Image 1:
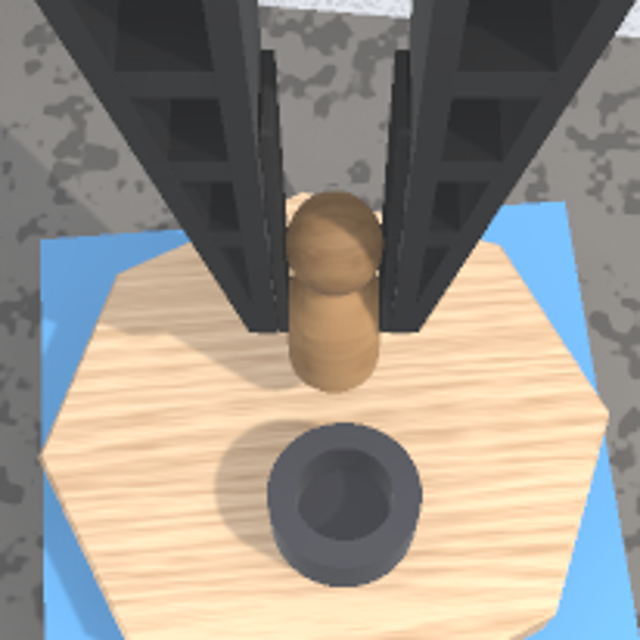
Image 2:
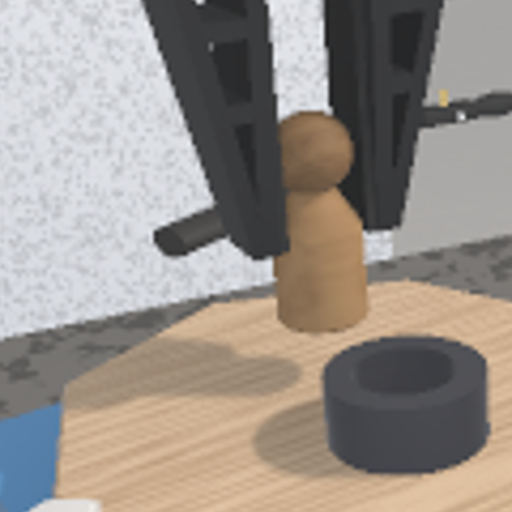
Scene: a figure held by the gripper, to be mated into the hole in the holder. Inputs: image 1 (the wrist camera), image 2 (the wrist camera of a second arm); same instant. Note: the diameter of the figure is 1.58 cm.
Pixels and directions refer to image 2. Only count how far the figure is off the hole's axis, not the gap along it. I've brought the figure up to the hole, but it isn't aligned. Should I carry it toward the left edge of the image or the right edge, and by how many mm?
The right edge, 13 mm
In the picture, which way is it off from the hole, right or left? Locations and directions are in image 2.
left
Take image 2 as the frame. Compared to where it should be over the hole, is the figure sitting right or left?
left
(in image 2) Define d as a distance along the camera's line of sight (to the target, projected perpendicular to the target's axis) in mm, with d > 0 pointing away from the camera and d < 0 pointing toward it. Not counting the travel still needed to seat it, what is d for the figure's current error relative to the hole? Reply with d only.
23
